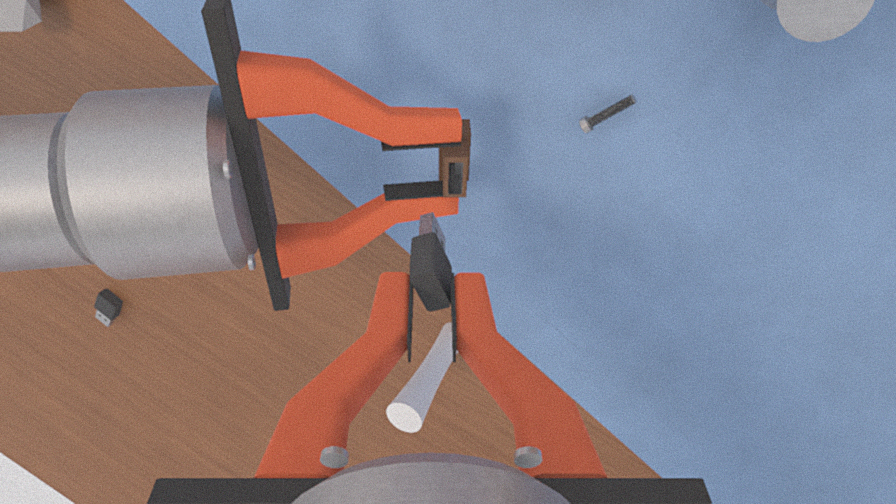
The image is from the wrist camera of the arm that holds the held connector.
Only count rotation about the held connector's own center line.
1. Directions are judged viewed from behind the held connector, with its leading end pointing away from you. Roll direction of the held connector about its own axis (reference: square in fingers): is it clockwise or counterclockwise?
Counterclockwise

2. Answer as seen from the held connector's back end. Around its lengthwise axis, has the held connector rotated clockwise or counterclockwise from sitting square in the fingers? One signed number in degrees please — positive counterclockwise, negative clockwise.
21

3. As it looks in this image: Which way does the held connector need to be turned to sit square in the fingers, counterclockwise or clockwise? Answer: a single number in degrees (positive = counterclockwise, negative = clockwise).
-21
